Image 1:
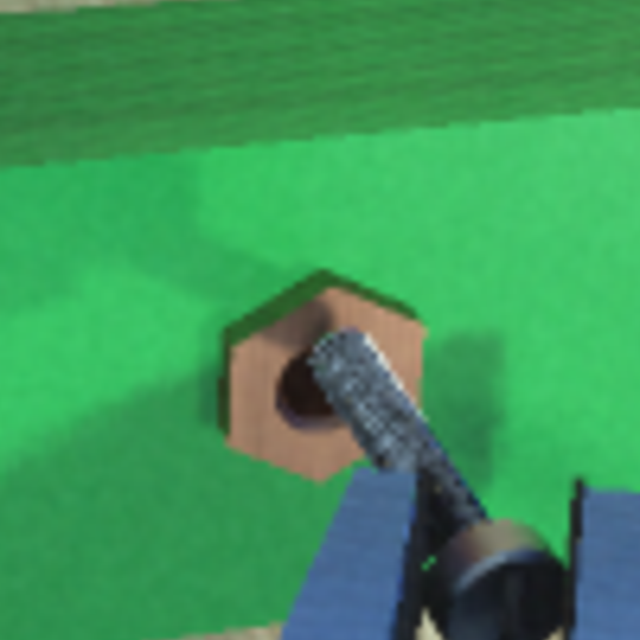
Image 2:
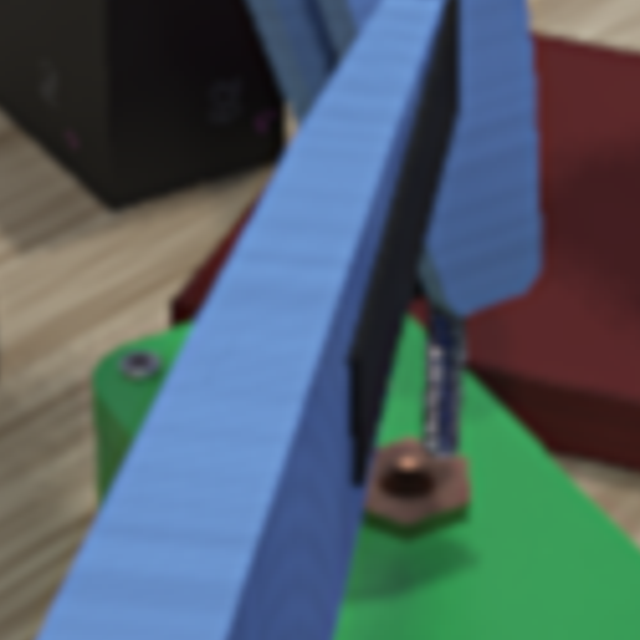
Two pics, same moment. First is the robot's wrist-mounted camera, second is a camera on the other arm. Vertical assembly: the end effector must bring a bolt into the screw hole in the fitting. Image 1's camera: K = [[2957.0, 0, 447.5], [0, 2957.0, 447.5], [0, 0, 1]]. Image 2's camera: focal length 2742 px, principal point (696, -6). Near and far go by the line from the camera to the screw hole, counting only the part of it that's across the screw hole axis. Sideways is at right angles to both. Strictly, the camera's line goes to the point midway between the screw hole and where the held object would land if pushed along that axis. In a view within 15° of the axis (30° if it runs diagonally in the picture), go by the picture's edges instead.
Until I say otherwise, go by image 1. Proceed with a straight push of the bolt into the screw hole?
Not yet. Move the bolt 1.7 mm to the left and 3.3 mm further from the camera. Then push it straight in.
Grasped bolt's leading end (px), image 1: (341, 355)
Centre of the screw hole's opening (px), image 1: (326, 386)
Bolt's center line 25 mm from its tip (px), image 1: (497, 594)
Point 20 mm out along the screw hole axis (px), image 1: (436, 572)
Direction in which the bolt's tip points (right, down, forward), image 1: [-0.36, -0.53, 0.77]
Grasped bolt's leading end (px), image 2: (440, 447)
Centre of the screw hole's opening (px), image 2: (407, 478)
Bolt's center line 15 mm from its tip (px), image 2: (446, 323)
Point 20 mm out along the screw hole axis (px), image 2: (412, 311)
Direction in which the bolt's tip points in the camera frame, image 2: [-0.08, 0.88, 0.47]
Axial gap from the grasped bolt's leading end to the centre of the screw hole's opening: 2.5 mm
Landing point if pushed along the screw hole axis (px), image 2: (439, 467)
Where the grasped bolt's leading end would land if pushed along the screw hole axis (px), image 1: (328, 334)
